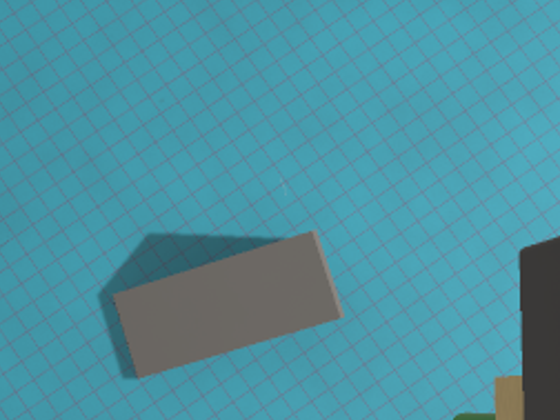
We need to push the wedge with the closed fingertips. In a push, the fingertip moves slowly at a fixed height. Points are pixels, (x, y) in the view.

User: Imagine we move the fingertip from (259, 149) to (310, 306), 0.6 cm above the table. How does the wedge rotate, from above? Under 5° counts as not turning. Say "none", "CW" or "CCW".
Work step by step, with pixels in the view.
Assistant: In the view, it goes mostly down.
The center of mass is at (250, 298).
The push's line passes right of the center of mass.
Pushing down, right of the center of mass, turns it clockwise.
Answer: CW
